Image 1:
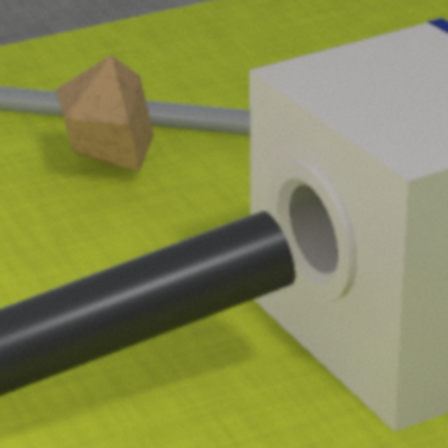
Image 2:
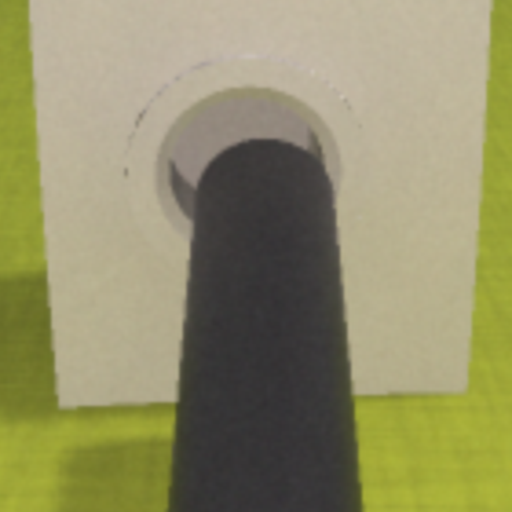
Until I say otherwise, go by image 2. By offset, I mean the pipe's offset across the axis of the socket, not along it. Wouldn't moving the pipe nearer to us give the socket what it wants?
Yes
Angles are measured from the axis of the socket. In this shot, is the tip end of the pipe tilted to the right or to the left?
It's tilted to the right.
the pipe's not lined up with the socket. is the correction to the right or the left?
to the left
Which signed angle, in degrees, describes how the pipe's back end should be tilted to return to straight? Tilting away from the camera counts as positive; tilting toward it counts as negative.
-7°
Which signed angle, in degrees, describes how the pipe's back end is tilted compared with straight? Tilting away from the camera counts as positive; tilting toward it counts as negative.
+7°
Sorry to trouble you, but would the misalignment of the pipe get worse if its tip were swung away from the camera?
No
